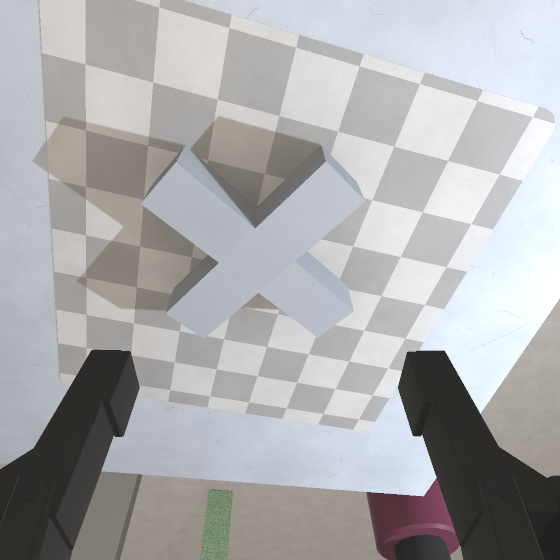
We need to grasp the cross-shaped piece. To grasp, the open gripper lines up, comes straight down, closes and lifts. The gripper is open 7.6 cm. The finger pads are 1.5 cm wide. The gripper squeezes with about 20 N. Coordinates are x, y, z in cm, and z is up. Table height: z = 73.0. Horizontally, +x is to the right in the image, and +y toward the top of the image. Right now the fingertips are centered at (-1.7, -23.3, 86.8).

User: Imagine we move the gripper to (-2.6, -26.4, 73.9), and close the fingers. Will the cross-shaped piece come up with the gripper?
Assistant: Yes.

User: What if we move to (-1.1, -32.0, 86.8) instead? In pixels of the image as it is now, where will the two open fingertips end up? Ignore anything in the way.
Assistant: (193, 521) and (381, 519)

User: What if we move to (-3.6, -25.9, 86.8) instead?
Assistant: (94, 428) and (331, 427)
